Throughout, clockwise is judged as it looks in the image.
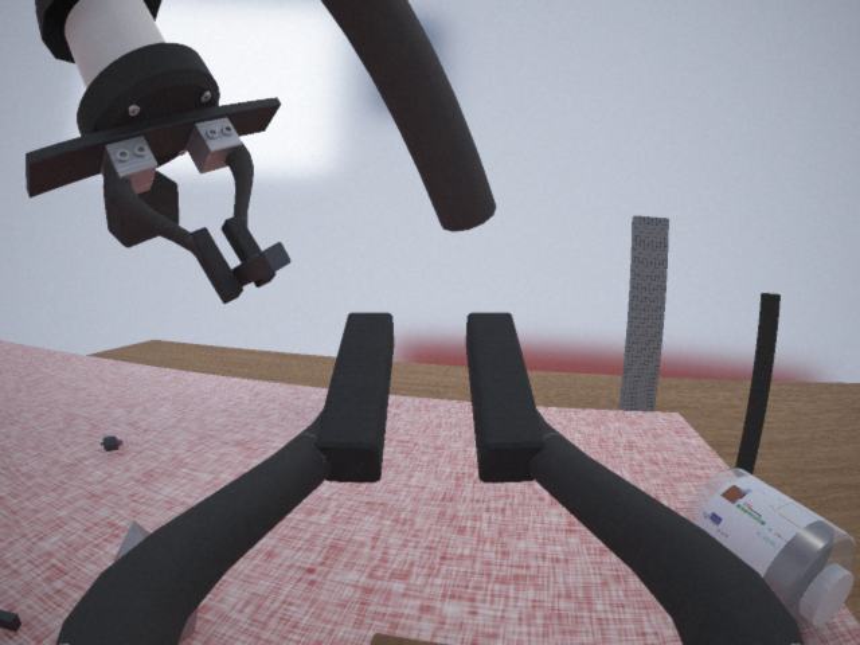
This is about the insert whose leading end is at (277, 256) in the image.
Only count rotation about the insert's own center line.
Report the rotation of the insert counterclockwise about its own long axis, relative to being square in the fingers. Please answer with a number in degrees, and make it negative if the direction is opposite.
6
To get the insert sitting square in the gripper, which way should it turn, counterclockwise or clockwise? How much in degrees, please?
Clockwise, 6 degrees
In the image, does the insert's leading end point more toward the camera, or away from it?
Toward
